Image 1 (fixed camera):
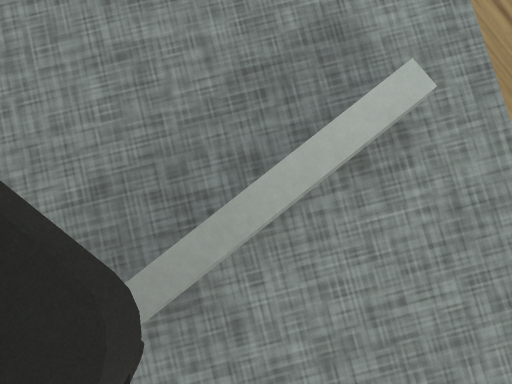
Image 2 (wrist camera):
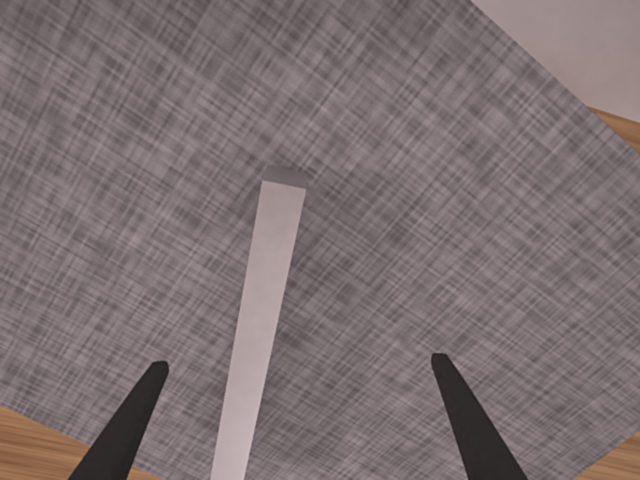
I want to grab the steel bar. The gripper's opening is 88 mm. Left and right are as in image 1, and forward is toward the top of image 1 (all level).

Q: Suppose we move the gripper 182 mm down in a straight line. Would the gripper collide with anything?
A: Yes.
